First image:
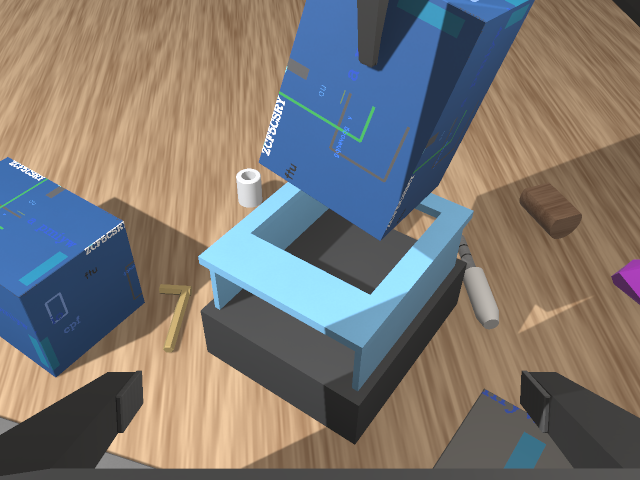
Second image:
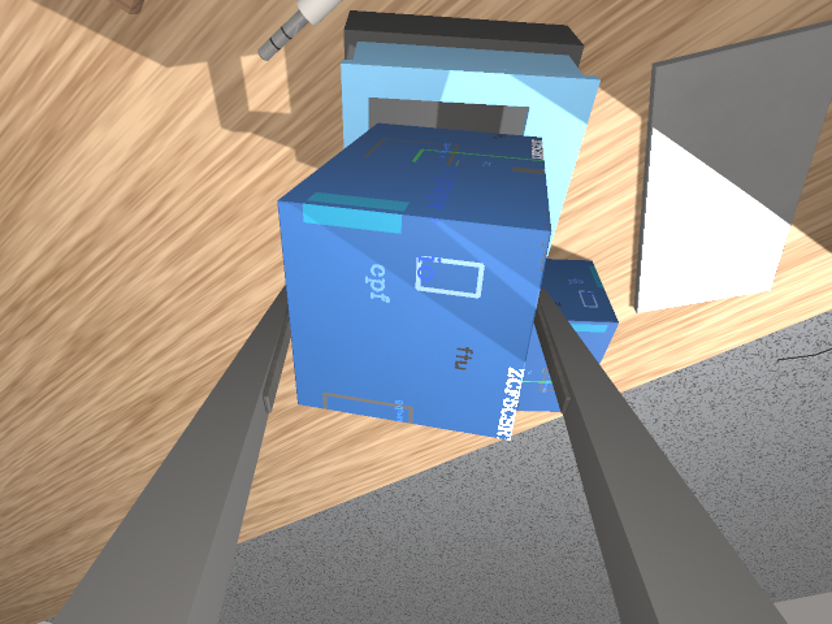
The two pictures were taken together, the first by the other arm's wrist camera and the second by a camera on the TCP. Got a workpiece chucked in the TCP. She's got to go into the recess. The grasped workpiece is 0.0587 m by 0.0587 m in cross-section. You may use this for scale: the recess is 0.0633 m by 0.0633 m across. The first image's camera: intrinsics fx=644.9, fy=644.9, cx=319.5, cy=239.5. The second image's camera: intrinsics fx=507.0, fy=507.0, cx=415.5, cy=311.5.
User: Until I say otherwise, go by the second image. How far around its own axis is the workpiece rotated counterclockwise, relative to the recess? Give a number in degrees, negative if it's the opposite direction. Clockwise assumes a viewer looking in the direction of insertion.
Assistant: 2
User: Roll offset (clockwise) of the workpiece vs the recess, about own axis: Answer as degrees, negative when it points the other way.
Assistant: -2
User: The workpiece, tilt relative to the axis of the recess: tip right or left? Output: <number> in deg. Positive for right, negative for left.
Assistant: 10
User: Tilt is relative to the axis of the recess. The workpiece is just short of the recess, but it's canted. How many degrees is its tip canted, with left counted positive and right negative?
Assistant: -10°
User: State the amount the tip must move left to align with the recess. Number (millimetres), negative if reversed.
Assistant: 2.5
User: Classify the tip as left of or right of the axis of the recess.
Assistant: right
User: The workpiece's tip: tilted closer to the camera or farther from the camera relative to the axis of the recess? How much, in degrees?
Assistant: farther, 14 degrees
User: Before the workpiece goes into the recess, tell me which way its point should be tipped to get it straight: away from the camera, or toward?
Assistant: Toward
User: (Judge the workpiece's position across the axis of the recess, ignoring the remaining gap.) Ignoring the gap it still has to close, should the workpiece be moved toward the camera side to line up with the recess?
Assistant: No
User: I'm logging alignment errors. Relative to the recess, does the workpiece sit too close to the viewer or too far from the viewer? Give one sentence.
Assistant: It sits too close to the viewer.
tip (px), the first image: (353, 175)
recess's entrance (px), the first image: (347, 222)
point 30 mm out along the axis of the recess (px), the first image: (351, 170)
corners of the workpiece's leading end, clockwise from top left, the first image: (258, 163), (331, 121), (438, 186), (380, 241)
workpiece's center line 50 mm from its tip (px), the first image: (396, 69)
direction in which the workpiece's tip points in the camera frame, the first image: [-0.30, 0.73, 0.61]
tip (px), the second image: (451, 208)
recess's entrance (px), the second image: (441, 176)
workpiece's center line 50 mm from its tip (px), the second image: (430, 264)
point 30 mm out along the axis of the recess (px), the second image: (445, 214)
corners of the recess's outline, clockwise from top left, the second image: (368, 97), (530, 106), (501, 239), (368, 233)
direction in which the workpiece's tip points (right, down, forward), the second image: [0.19, -0.51, 0.84]
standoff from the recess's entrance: 29.7 mm
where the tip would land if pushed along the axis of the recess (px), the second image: (447, 171)
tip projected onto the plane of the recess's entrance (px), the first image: (349, 227)
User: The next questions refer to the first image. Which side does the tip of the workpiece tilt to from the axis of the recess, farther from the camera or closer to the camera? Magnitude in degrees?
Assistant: closer, 5 degrees
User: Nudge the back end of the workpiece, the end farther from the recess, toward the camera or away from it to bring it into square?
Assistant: Toward the camera
